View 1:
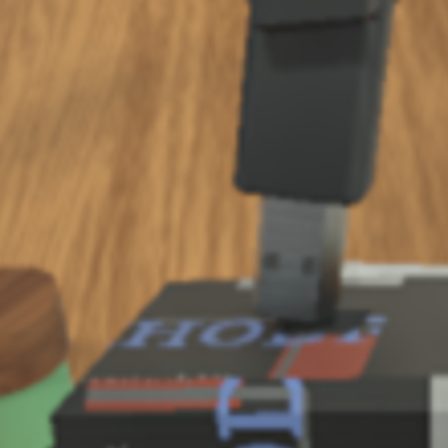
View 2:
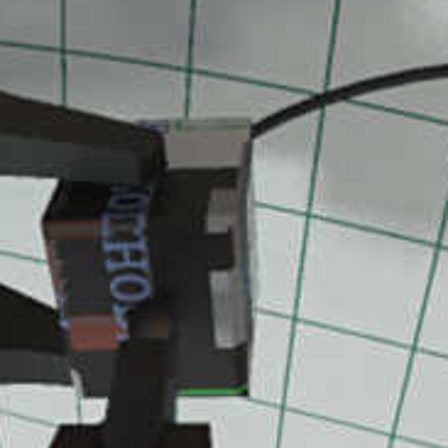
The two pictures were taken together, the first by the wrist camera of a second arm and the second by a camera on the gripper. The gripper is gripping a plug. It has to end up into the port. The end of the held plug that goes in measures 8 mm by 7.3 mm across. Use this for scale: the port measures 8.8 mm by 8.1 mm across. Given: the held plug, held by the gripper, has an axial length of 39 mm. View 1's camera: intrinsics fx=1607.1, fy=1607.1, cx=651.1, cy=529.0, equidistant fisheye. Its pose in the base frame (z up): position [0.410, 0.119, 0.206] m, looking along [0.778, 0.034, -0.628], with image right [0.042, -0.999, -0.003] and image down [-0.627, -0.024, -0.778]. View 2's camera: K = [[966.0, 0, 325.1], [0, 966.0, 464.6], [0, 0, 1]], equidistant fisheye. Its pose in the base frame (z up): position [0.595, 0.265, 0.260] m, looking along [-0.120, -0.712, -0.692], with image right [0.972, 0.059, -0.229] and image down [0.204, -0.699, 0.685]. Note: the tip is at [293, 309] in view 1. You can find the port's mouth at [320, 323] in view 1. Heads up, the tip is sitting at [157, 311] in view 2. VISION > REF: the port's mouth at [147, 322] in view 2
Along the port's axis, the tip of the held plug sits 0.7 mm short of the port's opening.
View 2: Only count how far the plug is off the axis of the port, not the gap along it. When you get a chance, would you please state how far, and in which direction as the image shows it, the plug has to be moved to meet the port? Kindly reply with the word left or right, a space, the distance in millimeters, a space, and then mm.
left 1.3 mm

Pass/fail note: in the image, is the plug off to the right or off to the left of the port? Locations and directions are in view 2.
Off to the right

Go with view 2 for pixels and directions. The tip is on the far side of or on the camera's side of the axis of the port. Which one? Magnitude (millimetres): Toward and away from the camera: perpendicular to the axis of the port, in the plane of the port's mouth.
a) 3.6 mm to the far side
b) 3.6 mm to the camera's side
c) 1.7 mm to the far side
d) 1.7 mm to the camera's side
b

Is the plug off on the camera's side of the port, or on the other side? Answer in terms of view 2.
the camera's side

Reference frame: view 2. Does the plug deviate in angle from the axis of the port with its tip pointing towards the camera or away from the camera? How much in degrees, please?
towards, 9 degrees

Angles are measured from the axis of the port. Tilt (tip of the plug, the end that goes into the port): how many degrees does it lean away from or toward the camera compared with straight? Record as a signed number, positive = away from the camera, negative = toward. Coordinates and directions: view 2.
-9°
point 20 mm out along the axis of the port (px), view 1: [308, 115]
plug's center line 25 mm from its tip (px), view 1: [317, 53]
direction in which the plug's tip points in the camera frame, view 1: [-0.16, 0.89, 0.43]
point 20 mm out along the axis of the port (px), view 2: [132, 393]
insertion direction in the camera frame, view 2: [-0.01, -0.71, 0.70]
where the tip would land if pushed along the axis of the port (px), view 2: [158, 309]
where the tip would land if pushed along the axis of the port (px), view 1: [293, 316]

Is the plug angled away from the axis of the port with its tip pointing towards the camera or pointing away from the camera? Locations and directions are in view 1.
away

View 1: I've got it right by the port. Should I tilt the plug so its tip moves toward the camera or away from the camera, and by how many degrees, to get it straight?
Tip toward the camera, 2°
